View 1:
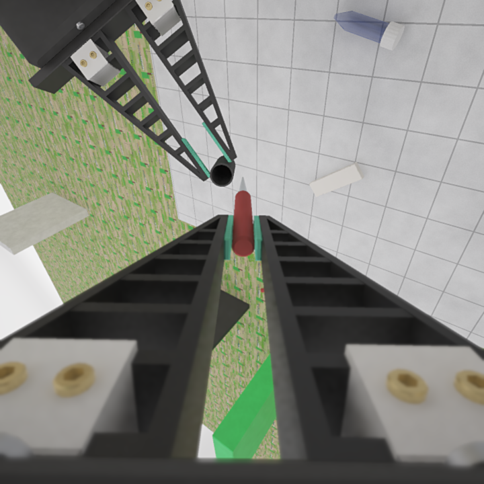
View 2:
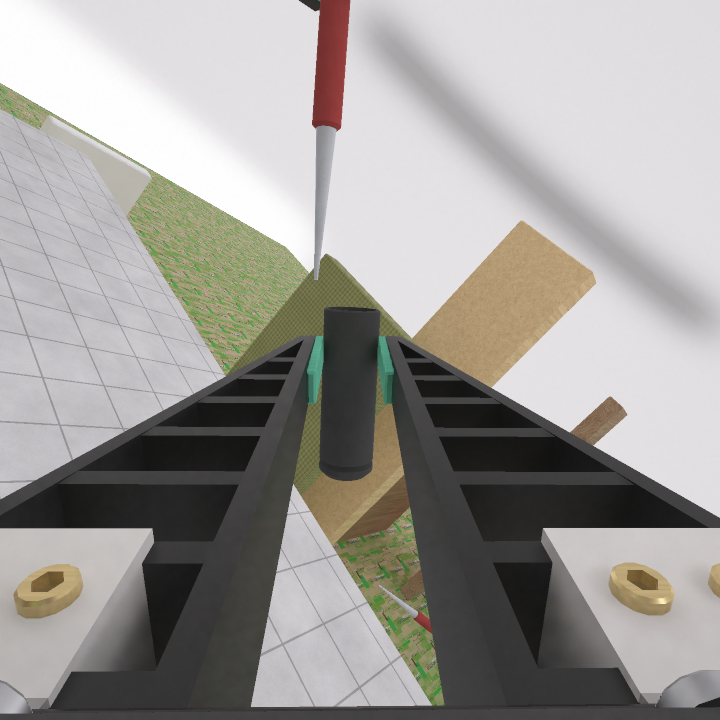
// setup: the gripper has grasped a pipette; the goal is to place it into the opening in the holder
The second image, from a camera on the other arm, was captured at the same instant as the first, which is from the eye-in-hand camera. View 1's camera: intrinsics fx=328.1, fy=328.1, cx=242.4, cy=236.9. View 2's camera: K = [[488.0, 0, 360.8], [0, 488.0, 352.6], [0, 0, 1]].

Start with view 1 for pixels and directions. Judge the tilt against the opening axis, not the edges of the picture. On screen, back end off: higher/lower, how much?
Lower, 4.1°
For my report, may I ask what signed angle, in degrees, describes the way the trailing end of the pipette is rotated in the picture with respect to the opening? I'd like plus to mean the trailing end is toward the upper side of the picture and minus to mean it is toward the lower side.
-4.1°
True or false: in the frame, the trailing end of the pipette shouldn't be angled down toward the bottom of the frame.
True
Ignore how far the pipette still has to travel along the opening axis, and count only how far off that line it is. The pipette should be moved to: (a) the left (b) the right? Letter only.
a
